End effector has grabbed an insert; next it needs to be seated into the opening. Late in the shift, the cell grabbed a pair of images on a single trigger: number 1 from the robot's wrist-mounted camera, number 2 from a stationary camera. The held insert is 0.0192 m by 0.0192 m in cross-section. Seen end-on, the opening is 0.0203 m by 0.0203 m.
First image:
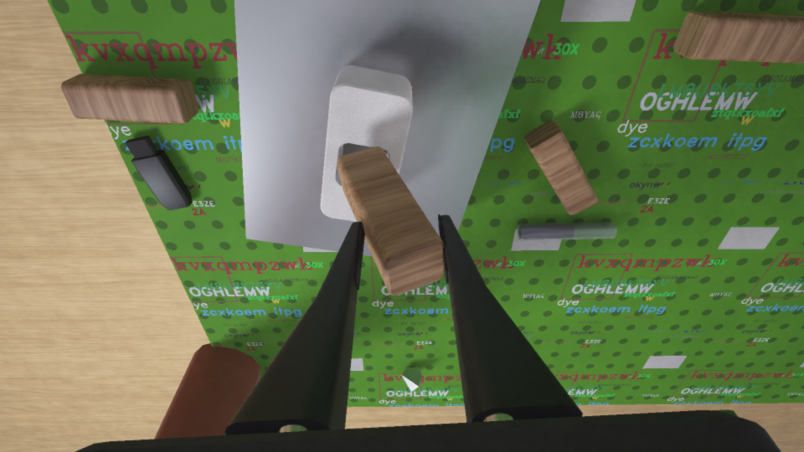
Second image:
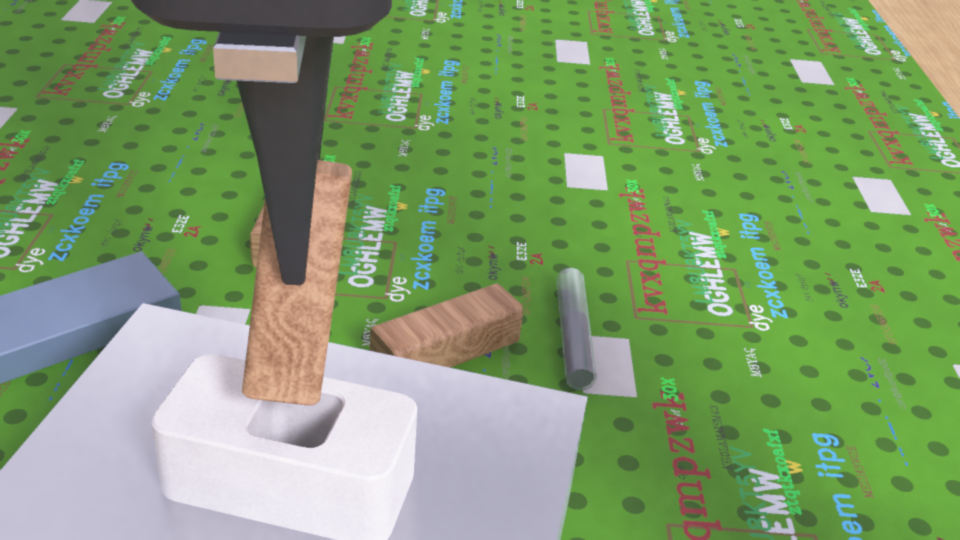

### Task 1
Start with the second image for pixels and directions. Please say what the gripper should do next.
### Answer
Tilt the insert's back end 9 deg left and 19 deg toward the camera, pivoting on its tip. Roll it 16 deg clockwise, as seen from its back end. Move the insert 3 mm right and 1 mm toward the camera. Then guide it straight in.
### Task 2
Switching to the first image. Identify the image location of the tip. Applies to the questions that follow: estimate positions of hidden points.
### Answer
[362, 169]
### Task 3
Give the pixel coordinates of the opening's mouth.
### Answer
[362, 168]
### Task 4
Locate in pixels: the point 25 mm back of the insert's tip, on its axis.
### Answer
[382, 206]
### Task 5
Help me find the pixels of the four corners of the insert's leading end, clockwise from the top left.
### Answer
[337, 157], [380, 145], [384, 181], [345, 192]
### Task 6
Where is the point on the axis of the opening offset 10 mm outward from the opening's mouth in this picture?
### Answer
[360, 180]
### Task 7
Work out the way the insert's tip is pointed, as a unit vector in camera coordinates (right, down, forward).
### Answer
[-0.36, -0.63, 0.69]
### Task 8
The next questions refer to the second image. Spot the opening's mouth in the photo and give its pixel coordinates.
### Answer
[295, 413]
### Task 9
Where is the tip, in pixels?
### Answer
[282, 388]
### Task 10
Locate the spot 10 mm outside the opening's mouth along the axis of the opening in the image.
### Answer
[294, 383]
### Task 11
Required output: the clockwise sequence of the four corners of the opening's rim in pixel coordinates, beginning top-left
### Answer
[273, 380], [346, 395], [319, 449], [242, 431]
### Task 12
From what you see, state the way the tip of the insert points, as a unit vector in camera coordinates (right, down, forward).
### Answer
[-0.17, 0.95, 0.25]
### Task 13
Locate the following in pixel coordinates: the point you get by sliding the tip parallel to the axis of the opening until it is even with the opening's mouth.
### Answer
[283, 410]
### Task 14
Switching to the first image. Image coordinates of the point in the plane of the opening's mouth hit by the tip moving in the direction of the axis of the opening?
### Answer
[363, 161]
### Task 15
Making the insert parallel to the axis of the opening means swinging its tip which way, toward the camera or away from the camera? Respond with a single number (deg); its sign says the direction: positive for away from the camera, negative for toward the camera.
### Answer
1
